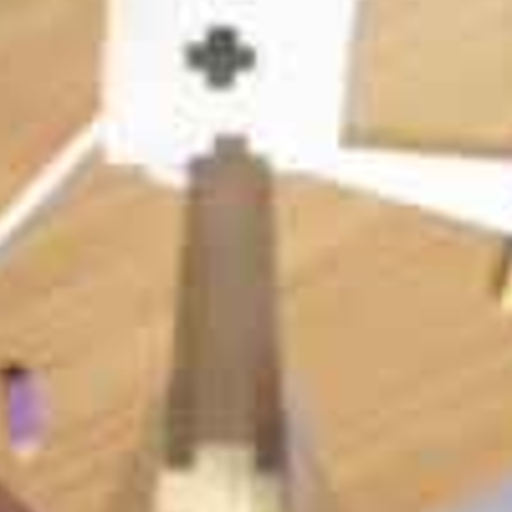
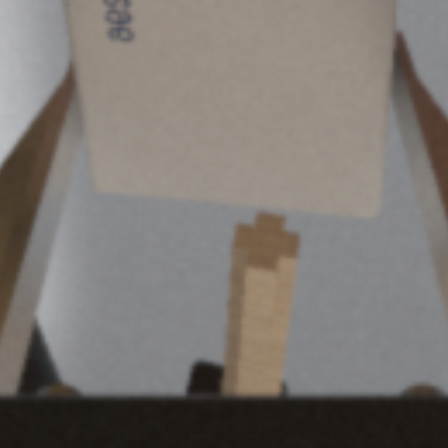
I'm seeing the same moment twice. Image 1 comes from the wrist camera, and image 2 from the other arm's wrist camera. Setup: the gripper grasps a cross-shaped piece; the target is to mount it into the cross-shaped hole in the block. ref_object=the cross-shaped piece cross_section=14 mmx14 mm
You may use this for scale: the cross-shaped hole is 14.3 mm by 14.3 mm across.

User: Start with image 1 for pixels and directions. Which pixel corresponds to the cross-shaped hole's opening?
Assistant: (220, 58)

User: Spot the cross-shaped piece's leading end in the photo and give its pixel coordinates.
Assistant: (229, 167)

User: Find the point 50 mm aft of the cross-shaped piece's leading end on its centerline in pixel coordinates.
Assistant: (226, 331)

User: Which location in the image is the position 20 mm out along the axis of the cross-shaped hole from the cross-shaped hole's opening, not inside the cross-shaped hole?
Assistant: (222, 108)

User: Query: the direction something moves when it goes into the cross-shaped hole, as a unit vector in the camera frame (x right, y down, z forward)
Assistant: [-0.04, -0.54, 0.84]

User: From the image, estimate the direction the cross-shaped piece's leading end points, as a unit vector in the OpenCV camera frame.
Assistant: [-0.01, -0.47, 0.88]

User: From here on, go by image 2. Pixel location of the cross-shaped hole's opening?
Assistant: (256, 108)

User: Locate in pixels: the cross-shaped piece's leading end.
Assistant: (266, 240)

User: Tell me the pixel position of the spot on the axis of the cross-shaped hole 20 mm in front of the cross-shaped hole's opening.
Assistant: (258, 179)

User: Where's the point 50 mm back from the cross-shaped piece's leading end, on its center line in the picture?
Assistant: (254, 366)

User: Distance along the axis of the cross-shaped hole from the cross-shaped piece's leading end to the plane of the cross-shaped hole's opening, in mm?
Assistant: 37.7 mm

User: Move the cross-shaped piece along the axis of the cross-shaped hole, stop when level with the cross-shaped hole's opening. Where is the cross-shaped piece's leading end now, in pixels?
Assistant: (264, 112)

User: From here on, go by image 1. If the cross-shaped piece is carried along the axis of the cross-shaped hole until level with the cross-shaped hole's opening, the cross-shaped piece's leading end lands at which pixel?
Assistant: (225, 67)

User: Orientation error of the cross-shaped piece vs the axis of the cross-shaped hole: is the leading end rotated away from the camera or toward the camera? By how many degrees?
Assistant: Away, 4°

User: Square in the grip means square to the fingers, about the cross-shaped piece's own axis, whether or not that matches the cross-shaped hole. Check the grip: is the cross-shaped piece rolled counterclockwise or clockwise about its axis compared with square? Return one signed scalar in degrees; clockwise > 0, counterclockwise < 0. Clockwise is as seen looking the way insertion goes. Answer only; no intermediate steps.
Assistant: 0

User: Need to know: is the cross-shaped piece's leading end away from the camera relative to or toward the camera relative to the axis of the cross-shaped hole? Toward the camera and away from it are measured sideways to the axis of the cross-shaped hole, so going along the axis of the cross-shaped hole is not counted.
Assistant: Away

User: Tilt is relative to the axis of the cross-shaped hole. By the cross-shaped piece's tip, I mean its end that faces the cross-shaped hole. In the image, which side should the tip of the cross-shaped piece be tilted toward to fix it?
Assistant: Left

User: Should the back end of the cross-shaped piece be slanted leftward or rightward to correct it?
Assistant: It should be slanted rightward.
